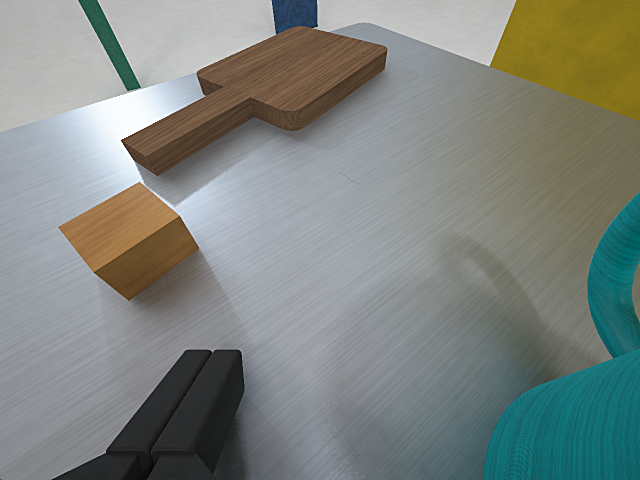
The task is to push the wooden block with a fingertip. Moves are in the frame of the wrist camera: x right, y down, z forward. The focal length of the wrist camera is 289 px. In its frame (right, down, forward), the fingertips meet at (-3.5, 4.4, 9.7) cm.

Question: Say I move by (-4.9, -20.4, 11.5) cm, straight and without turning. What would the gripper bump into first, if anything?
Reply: The wooden block

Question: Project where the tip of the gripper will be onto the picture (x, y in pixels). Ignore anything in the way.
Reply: (205, 20)
